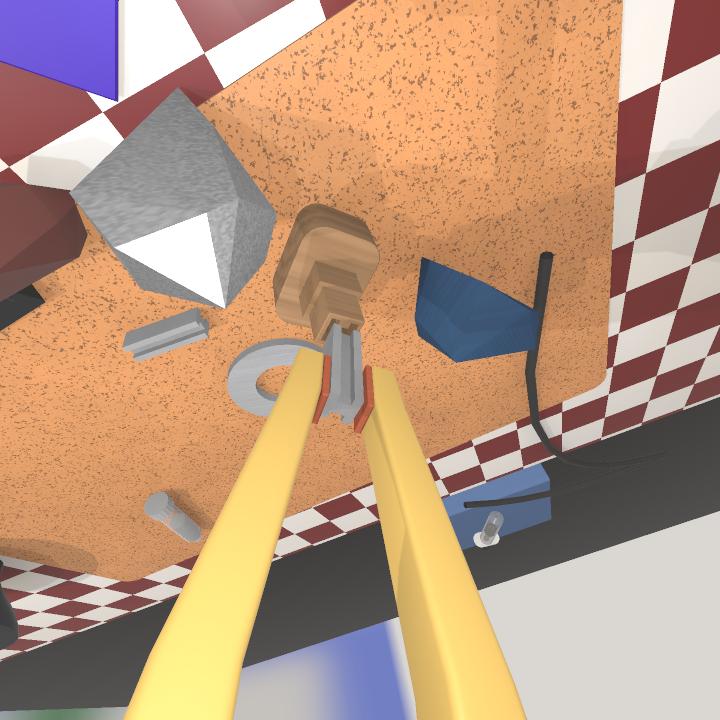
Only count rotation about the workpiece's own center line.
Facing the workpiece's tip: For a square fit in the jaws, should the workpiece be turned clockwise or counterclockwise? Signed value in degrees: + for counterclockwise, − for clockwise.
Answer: -4.9
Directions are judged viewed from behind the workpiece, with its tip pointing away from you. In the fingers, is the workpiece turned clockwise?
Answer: Yes
